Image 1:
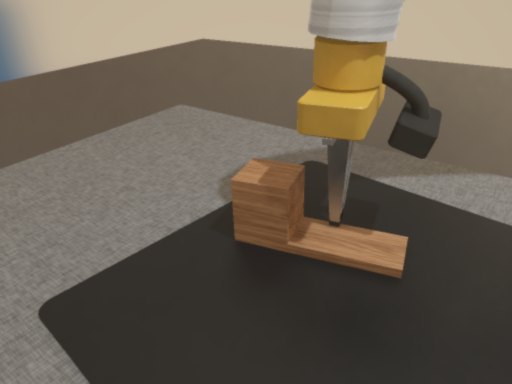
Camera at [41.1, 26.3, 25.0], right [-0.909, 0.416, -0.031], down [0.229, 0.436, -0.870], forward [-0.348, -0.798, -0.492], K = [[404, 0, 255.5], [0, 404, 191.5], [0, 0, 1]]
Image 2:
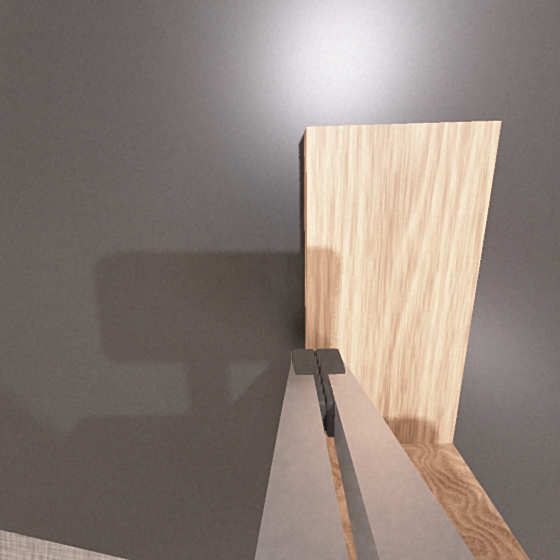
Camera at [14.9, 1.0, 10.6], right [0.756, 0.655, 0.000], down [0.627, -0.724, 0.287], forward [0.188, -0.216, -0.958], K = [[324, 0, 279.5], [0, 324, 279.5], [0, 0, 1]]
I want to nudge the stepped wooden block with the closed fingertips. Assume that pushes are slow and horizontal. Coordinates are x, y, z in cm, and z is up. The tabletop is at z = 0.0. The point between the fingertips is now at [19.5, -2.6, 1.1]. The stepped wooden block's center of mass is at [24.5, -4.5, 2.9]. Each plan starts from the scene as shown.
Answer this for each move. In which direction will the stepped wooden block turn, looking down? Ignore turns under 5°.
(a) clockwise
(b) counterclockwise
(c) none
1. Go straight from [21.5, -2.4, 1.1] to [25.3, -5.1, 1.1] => c
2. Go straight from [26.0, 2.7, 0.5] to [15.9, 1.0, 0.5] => b
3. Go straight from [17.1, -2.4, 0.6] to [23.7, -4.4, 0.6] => a
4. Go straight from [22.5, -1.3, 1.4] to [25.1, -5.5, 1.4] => c
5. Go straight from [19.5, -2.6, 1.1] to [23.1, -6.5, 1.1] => b
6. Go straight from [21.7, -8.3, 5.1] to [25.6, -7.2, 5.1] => b
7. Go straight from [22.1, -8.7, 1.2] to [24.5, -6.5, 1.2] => b
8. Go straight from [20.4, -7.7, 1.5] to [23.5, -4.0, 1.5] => a
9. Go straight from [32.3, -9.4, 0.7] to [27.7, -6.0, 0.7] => c
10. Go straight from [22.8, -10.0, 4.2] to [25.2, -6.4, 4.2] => b
